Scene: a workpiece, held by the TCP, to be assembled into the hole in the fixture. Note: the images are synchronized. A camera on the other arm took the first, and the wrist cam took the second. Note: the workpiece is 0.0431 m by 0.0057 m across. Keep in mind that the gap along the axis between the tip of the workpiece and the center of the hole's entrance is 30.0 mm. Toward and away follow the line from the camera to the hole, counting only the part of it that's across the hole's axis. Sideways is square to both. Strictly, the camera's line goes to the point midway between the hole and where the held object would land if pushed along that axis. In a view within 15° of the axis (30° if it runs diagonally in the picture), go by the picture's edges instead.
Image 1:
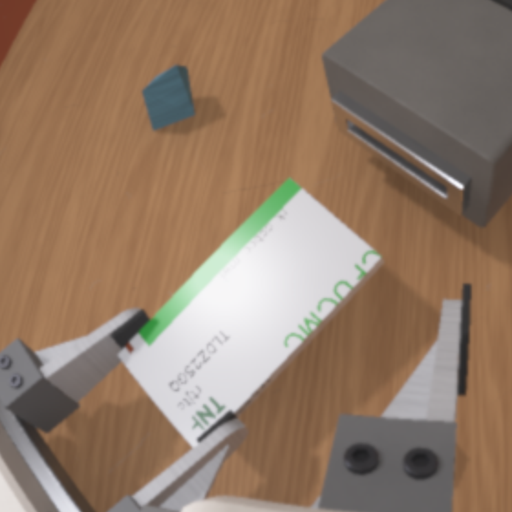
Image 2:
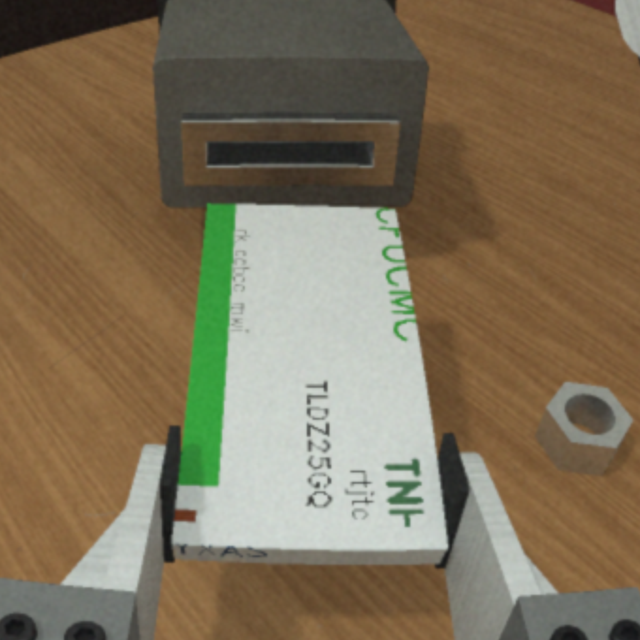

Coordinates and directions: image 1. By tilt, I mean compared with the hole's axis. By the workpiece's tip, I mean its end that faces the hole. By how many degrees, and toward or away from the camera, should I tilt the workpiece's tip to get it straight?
7 degrees, away from the camera.

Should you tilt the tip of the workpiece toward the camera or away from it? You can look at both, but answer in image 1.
away

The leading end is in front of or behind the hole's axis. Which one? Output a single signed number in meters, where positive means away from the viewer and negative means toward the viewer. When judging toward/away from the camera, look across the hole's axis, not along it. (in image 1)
-0.0001

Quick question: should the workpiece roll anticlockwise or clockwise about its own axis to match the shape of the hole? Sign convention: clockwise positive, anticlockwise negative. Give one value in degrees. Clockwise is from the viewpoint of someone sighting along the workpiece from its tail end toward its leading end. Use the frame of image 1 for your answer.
0

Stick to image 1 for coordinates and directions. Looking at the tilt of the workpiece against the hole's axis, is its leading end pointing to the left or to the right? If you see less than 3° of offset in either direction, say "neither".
neither

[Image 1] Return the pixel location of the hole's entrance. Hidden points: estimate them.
[394, 157]

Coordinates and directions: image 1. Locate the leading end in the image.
[335, 218]

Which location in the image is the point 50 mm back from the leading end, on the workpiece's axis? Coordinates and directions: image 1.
[229, 329]

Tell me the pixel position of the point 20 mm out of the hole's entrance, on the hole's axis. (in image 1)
[355, 197]

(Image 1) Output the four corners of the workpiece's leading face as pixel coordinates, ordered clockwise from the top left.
[289, 176], [382, 256], [384, 262], [294, 184]

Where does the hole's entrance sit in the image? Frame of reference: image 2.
[291, 154]

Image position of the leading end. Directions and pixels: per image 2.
[301, 215]

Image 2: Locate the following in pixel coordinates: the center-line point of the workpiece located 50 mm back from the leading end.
[307, 386]

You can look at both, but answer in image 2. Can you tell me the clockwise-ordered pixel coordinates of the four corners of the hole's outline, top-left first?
[206, 142], [375, 142], [372, 165], [207, 166]

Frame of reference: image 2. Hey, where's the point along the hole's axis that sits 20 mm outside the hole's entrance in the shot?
[297, 193]

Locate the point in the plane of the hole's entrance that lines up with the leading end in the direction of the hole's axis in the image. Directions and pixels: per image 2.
[291, 153]

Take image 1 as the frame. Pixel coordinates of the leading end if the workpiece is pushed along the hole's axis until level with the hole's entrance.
[394, 157]
